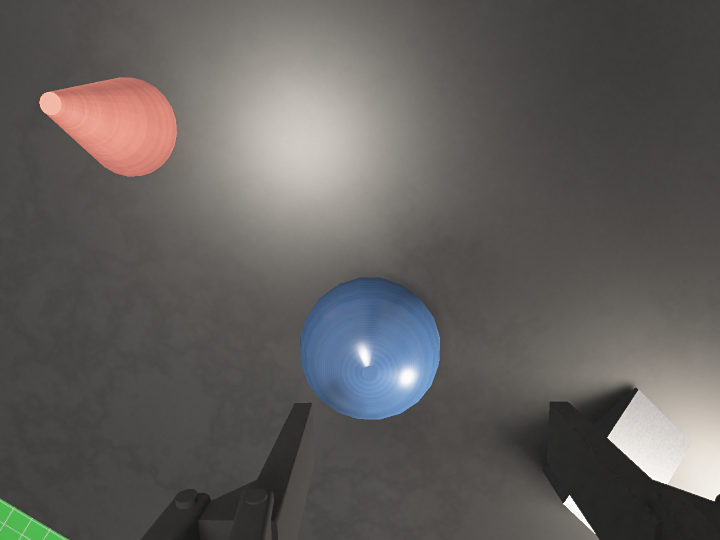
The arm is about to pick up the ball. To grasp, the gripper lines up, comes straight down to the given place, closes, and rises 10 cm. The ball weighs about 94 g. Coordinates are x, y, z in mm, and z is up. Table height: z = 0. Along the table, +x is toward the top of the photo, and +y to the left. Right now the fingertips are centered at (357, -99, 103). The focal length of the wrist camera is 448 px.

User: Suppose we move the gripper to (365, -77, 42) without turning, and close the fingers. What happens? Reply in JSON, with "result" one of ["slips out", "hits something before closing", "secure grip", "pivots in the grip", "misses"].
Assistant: {"result": "secure grip"}

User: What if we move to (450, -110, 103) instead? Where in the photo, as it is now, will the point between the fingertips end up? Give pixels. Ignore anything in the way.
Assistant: (475, 140)

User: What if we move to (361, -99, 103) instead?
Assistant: (430, 421)
